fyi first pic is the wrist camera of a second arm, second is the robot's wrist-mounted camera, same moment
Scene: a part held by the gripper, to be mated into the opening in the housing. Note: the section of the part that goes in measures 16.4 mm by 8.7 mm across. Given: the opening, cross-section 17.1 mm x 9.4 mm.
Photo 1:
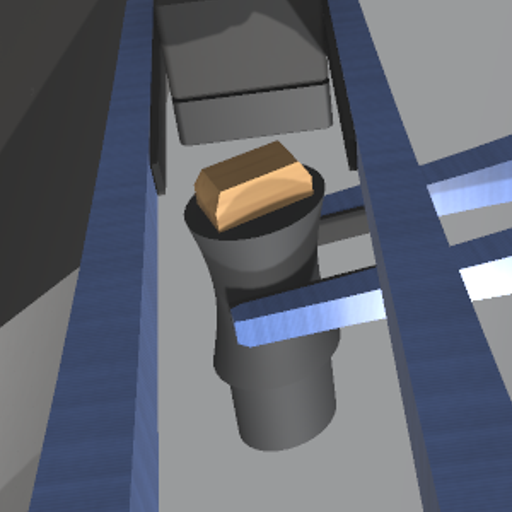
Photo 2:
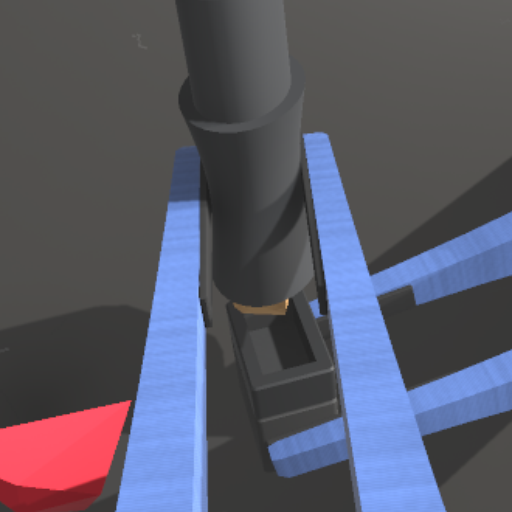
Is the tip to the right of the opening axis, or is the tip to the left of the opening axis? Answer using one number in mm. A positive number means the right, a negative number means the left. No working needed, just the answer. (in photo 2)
-0.2

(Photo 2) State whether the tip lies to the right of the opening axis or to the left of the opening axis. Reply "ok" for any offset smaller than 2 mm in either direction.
ok

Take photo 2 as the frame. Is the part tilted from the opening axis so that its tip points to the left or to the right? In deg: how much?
0°

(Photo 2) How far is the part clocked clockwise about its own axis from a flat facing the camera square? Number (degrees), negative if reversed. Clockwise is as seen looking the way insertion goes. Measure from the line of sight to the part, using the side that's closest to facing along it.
15

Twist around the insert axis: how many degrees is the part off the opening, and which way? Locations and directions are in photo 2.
23°, clockwise

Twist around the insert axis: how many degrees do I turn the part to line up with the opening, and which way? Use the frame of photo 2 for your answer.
23°, counterclockwise

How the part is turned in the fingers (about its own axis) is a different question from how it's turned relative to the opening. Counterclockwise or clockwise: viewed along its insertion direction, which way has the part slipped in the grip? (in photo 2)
It has slipped clockwise in the grip.

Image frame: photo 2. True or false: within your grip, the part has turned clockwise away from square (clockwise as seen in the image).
True

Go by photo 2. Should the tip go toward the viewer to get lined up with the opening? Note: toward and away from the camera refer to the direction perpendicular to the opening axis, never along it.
Yes
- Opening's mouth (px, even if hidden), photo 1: (255, 111)
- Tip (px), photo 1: (250, 165)
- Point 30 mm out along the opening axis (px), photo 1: (276, 262)
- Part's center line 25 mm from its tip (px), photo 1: (268, 284)
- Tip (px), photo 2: (270, 286)
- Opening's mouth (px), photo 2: (277, 333)
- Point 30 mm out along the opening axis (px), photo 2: (259, 199)
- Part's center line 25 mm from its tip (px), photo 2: (253, 168)
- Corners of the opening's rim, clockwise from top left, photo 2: (241, 307), (291, 295), (316, 361), (262, 375)
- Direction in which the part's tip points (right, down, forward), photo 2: [0.08, 0.77, 0.63]
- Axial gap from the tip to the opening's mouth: 9.6 mm
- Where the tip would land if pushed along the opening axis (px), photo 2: (275, 325)
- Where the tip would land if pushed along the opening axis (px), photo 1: (242, 113)

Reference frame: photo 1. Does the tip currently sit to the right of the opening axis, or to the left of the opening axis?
Left

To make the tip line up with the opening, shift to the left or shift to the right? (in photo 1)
Right
